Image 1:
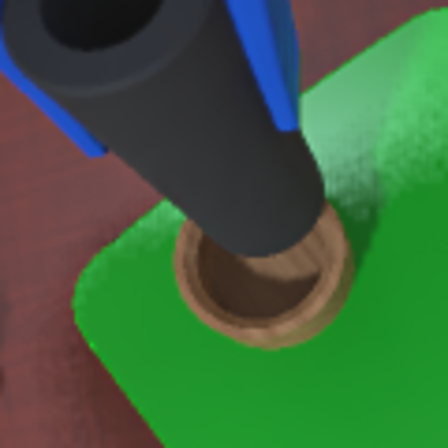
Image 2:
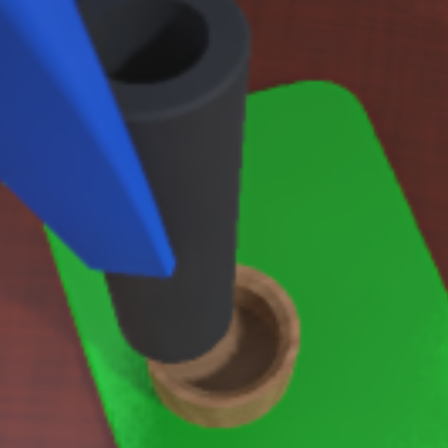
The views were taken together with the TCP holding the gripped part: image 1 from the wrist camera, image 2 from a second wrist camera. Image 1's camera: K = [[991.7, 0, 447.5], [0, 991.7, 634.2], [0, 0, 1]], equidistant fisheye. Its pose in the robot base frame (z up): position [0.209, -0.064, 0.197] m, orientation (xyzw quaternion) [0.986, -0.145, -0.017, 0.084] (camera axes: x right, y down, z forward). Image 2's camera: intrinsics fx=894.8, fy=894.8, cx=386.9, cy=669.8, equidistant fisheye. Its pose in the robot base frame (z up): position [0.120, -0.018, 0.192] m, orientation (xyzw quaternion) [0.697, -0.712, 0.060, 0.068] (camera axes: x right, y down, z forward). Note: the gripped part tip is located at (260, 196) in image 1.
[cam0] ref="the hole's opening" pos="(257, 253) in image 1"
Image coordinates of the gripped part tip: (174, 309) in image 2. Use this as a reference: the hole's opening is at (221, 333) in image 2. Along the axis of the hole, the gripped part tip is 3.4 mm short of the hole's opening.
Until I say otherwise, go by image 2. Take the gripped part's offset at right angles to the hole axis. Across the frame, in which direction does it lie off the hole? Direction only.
left

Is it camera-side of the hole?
No.
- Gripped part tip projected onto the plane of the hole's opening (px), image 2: (175, 315)
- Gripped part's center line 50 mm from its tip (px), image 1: (188, 100)
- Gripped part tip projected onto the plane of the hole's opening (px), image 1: (264, 200)
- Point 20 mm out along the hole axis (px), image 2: (222, 293)
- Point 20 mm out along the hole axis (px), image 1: (233, 228)
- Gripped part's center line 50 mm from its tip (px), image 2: (161, 182)
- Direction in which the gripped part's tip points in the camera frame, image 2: [-0.18, -0.01, 0.98]
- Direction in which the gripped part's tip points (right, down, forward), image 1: [0.01, -0.17, 0.99]
